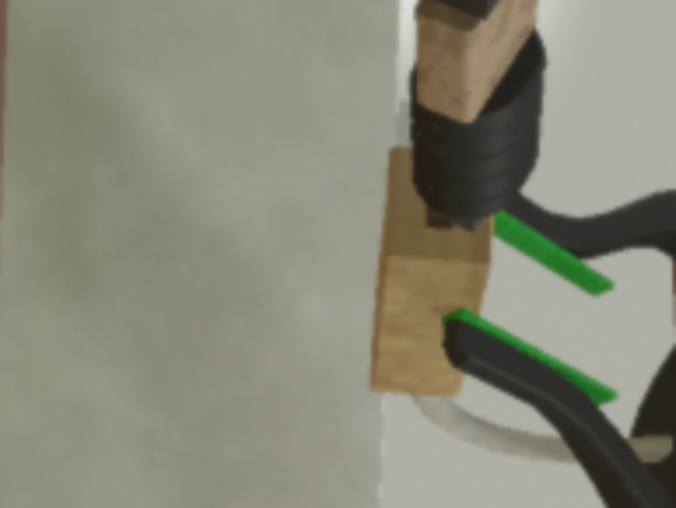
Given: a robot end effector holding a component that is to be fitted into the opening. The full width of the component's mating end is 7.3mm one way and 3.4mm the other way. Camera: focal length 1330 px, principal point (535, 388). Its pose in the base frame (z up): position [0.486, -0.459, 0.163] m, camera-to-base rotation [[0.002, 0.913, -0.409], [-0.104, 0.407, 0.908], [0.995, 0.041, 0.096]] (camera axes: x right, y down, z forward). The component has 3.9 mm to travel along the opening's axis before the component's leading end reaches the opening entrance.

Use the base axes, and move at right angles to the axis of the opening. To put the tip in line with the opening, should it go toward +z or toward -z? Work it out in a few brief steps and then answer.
Move to the right ≈ -4.4 mm, along [0.14, 0.05, 0.99]
Move away from the viewer ≈ 2.3 mm, along [-0.99, 0.06, 0.13]
z: -4.4 × 0.99 + 2.3 × 0.13 = -4.1 mm
Answer: -z
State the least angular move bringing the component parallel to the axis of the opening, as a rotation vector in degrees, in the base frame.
[-6, 0, 1]
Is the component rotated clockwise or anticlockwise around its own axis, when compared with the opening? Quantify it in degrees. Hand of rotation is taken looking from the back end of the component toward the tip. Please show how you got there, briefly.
Across its tip, its midline runs from (462, 202) to (487, 213)
Matched to the opening, that would run from (461, 207) to (489, 208)
So it's rolled about 26° clockwise
Answer: 26° clockwise
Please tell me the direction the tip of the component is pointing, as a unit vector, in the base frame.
[0.07, 1.00, 0.05]
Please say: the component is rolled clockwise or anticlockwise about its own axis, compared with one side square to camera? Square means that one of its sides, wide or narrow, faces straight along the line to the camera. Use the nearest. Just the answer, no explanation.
clockwise
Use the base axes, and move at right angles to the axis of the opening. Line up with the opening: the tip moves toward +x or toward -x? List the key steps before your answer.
Move to the right ≈ -4.4 mm, along [0.14, 0.05, 0.99]
Move away from the viewer ≈ 2.3 mm, along [-0.99, 0.06, 0.13]
x: -4.4 × 0.14 + 2.3 × -0.99 = -2.9 mm
Answer: -x
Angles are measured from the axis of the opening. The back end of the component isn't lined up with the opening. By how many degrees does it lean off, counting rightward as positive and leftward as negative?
-6°
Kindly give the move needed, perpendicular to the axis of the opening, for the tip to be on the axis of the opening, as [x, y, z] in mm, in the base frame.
[-2.8, -0.1, -4.0]
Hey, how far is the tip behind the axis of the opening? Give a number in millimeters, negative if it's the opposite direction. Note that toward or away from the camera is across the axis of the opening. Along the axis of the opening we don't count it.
-2.3
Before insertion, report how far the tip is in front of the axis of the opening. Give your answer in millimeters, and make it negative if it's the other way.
+2.3
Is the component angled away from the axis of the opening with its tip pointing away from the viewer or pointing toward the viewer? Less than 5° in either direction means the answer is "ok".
ok
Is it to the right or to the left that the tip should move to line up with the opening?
left
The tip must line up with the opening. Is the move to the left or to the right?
left
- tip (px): (475, 208)
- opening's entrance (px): (440, 204)
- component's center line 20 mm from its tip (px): (477, 100)
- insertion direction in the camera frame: [-0.16, 0.45, 0.88]
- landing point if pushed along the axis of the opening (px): (471, 225)
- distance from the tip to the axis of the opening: 4.9 mm
